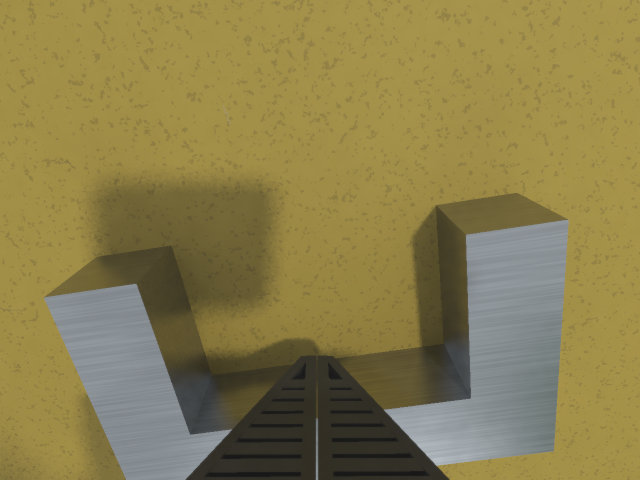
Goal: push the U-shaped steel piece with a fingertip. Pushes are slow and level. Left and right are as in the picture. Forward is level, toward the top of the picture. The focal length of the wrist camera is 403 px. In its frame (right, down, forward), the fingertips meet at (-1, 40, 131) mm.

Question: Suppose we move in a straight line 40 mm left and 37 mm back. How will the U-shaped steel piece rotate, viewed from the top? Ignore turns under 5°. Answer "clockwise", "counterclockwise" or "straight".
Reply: counterclockwise

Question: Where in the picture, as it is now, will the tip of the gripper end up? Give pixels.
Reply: (204, 447)

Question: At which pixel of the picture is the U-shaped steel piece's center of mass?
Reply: (325, 375)

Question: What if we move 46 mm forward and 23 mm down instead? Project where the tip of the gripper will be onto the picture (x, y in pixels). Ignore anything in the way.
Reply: (316, 207)
